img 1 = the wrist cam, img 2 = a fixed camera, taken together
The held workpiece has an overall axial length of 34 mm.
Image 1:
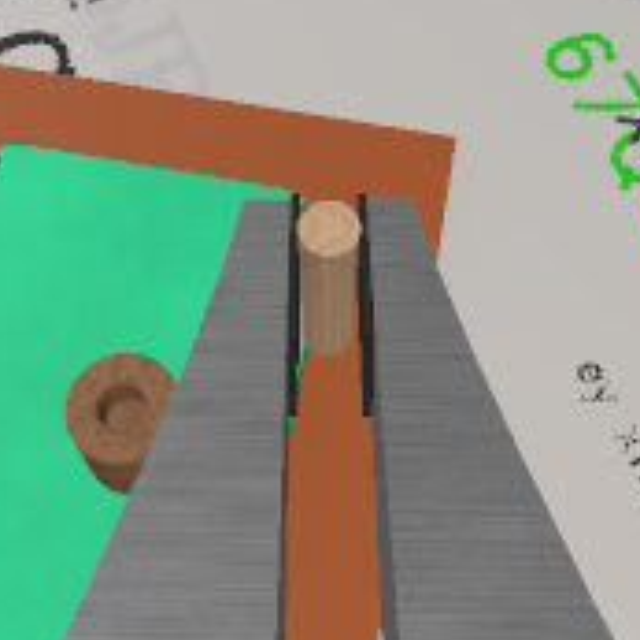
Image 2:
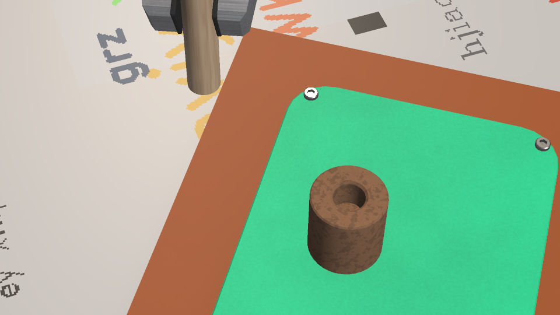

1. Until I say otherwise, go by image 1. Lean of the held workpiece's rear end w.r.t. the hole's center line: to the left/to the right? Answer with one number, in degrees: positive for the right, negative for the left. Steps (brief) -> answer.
Bottom at [327, 331]
30 mm back along its center line: [328, 242]
If it were straight, that would be at [328, 242]
The difference has a component of 0.0 px to the left
At about 7.94 px/mm, that's 0.0 / 7.94 = 0.0 mm
Its rear end leans asin(0.0 / 30) = 0° that way
Final answer: 0
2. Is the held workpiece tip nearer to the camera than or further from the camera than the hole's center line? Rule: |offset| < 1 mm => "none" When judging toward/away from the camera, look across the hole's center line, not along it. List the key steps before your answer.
Image 1: bottom at [327, 331], hole at [122, 406]
Image 2: bottom at [204, 82], hole at [349, 195]
Let g be the gap along the axis, d the offset away from image 1's camera, and s the offset to the right in image 1
s ≈ 34.4 mm
In image 1 it looks -3.0 mm out along the axis: 0.34 g + 0.91 d - 0.21 s = -3.0
In image 2 it looks 22.7 mm out along the axis: 0.59 g - 0.78 d - 0.22 s = 22.7
Solving: g = 38.4 mm, d = -9.7 mm
Final answer: Nearer
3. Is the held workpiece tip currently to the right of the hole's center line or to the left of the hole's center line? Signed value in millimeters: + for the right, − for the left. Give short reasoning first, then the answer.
Bottom at [327, 331], hole at [122, 406]
Gap along the axis ≈ 38.4 mm
Pushed straight in, it lands at [326, 413]
Its miss has a component of 198.0 px to the right
Scale that way ≈ 5.75 px/mm
Offset = 198.0 / 5.75 = 34.4 mm
Final answer: 34.4
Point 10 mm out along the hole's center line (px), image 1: [113, 387]
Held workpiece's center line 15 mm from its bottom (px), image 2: [201, 37]
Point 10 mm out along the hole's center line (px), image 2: [351, 172]
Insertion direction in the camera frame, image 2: [-0.01, 0.61, 0.79]
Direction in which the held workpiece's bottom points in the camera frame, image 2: [-0.01, 0.61, 0.79]
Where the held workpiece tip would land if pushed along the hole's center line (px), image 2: [210, 182]
